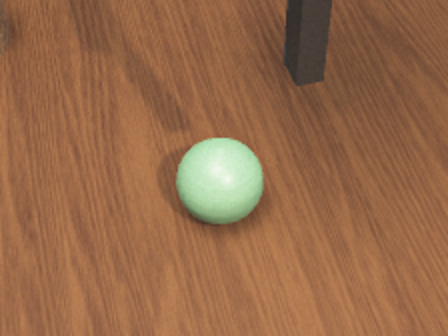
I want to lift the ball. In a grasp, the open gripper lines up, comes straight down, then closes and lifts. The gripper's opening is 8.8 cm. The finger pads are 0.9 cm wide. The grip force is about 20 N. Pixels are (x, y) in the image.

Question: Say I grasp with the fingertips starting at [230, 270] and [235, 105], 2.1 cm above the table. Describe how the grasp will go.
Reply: It's held firmly, and lifts cleanly.
